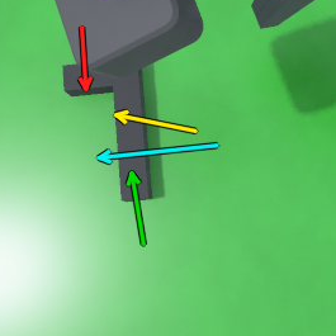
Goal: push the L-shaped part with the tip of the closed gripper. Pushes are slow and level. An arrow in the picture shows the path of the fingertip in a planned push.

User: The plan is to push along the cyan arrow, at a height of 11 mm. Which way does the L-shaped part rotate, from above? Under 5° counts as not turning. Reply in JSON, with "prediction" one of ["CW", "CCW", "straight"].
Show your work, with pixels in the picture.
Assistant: The push goes from (216, 145) to (99, 157).
In the picture, it goes mostly left.
The center of mass is at (121, 116).
The push's line passes below the center of mass.
Pushing left, below the center of mass, turns it clockwise.
Answer: {"prediction": "CW"}
